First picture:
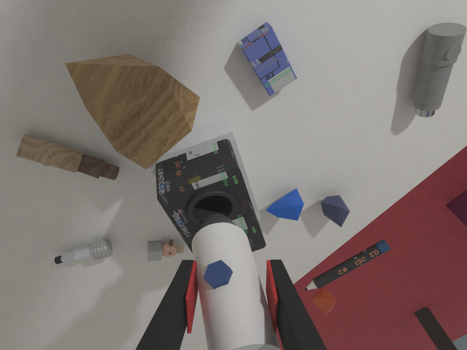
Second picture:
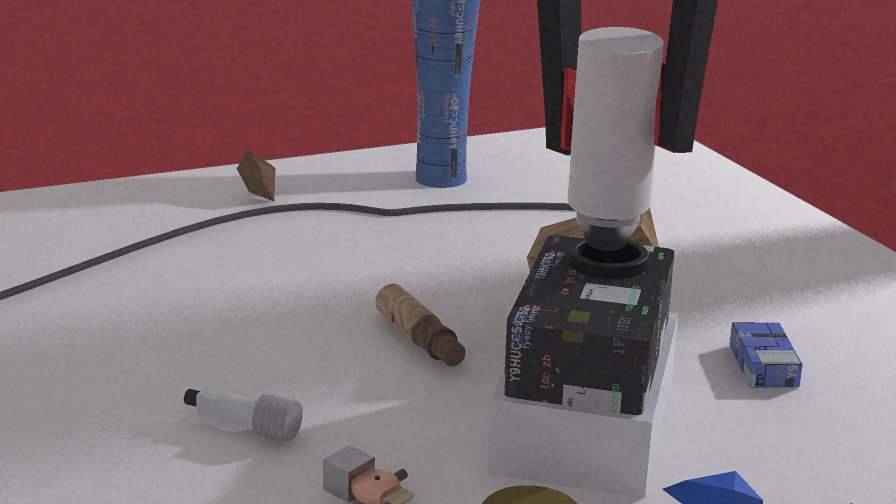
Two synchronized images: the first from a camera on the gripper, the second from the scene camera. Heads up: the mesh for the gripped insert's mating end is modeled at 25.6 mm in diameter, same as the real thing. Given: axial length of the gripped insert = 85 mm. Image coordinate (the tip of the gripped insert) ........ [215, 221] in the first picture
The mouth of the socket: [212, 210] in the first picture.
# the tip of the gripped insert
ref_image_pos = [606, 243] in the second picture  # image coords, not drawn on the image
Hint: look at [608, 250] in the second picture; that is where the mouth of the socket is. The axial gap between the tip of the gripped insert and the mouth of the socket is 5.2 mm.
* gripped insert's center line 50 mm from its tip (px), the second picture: [614, 126]
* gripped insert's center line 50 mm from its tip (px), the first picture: [231, 291]
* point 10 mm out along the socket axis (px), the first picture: [215, 222]
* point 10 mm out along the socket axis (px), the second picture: [610, 228]
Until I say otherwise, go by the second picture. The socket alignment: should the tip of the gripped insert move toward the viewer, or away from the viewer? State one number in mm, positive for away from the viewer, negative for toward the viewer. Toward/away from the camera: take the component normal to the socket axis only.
+5.0
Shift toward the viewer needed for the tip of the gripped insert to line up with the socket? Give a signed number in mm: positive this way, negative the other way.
-5.0
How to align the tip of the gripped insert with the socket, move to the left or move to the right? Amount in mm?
right, 1.3 mm
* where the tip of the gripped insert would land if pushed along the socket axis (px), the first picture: [214, 215]
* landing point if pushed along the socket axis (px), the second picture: [605, 255]
